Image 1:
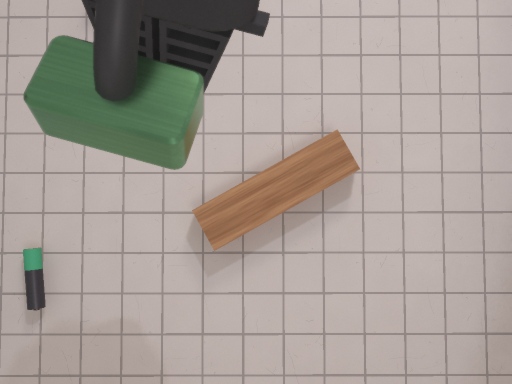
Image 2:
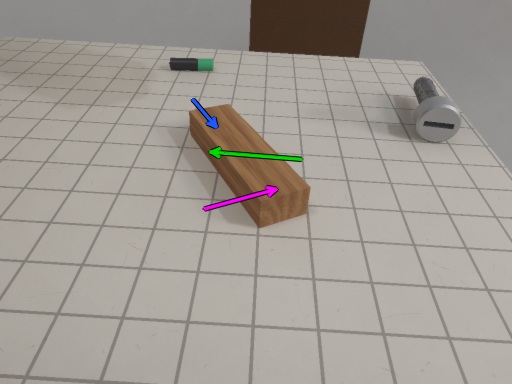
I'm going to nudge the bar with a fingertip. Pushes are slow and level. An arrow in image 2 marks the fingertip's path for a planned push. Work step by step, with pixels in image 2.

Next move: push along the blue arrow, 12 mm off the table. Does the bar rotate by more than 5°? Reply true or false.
Center of mass: (241, 156)
Path: (193, 99) to (216, 126)
The line of the push goes through the center of mass.
That leaves almost no lever to turn it.
Answer: false
